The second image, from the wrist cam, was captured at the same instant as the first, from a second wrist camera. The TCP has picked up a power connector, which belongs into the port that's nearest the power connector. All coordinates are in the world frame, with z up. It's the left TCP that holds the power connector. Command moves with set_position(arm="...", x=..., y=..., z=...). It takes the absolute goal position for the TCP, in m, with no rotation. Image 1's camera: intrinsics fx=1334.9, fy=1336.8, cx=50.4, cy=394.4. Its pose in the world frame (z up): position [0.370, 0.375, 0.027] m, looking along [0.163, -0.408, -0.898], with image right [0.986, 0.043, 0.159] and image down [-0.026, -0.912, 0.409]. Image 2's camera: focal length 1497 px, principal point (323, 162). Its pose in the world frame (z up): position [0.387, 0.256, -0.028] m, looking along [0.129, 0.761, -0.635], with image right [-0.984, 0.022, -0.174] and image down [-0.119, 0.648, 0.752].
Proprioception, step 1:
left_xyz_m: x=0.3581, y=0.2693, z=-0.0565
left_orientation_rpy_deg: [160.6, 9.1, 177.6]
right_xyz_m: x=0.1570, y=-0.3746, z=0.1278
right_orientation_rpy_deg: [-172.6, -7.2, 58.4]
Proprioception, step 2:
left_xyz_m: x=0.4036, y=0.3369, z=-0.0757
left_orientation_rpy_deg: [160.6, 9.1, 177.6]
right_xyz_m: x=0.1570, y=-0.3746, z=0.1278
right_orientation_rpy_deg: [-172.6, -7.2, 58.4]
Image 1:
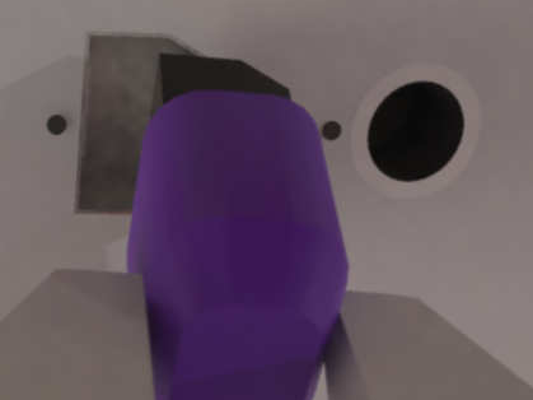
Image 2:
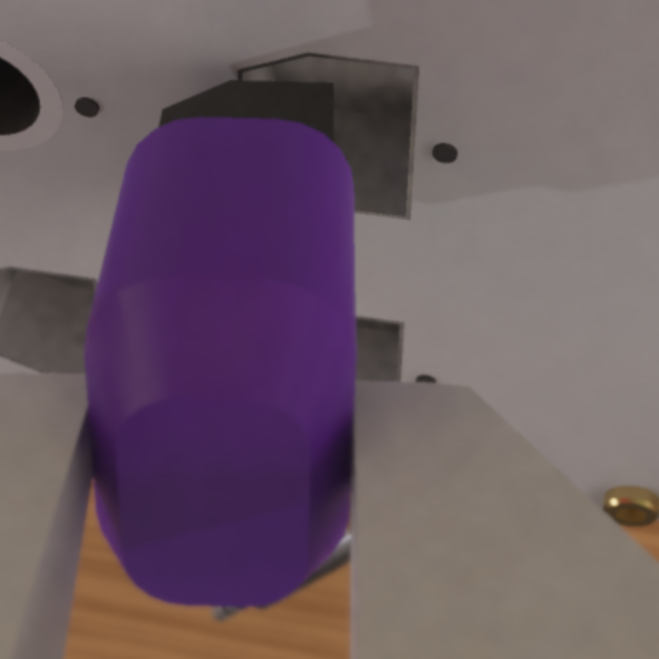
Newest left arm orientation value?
[160.6, 9.1, 177.6]
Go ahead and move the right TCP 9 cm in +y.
set_position(arm="right", x=0.1570, y=-0.2846, z=0.1278)
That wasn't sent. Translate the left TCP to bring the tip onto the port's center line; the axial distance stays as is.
set_position(arm="left", x=0.3982, y=0.3367, z=-0.0757)
